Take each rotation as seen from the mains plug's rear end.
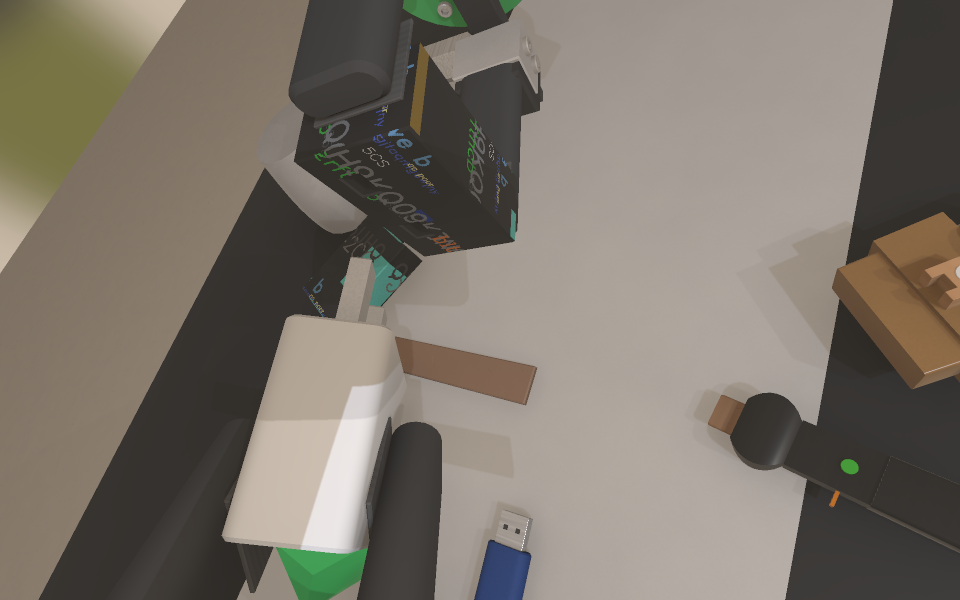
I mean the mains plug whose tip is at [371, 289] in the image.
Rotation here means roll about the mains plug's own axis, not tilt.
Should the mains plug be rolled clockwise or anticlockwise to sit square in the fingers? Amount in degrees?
Anticlockwise, 2°
